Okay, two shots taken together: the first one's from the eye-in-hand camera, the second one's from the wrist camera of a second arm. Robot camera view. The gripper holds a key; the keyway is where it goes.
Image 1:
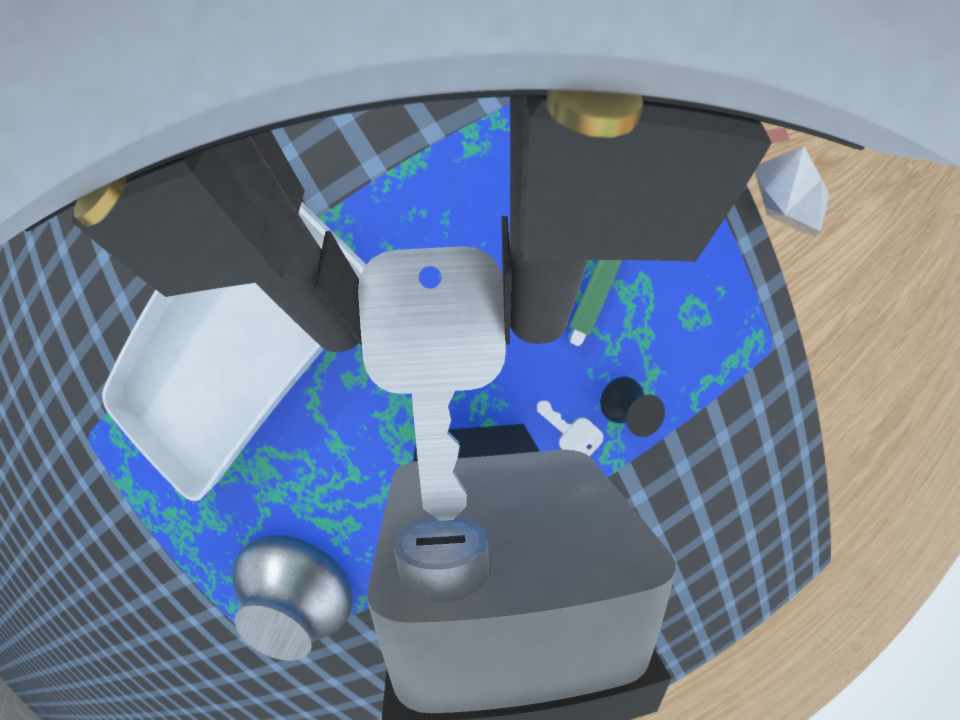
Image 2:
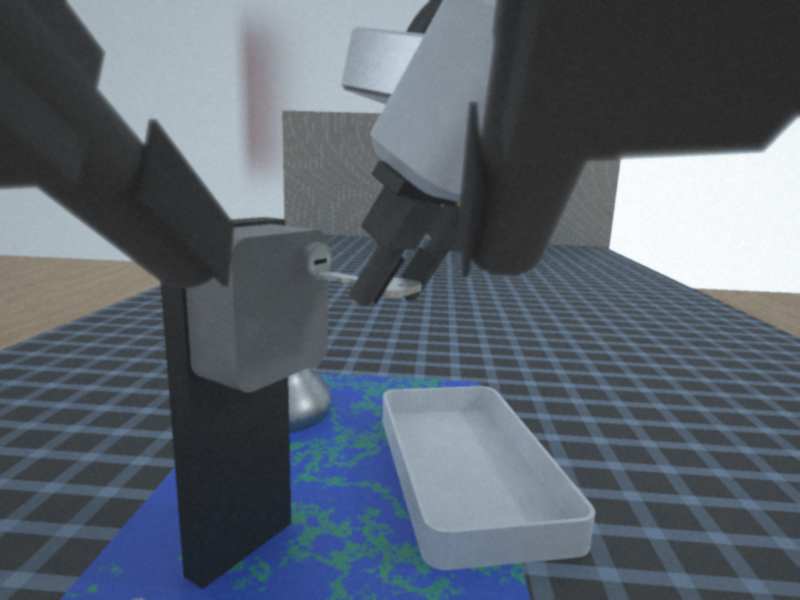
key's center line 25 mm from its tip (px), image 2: (361, 281)
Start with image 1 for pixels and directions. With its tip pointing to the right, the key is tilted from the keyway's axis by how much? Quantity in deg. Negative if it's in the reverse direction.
0
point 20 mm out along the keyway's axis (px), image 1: (431, 446)
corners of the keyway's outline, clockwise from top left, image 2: (313, 260), (326, 257), (326, 263), (313, 265)
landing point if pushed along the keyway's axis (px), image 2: (318, 274)
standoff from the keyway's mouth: 1.5 mm
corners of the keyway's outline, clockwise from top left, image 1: (416, 538), (464, 535), (465, 542), (415, 545)
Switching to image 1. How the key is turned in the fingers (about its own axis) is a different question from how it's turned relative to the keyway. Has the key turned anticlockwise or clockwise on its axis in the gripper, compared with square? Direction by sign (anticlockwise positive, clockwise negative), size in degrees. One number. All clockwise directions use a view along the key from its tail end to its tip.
+7
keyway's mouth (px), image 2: (320, 261)
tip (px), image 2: (320, 274)
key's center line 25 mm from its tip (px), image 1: (437, 400)
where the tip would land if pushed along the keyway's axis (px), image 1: (447, 523)
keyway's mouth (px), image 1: (440, 540)
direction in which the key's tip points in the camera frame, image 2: [-0.84, -0.16, 0.52]
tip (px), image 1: (446, 517)
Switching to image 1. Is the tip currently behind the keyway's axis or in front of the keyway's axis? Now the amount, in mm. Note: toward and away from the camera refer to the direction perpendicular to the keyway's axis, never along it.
6.0 mm behind
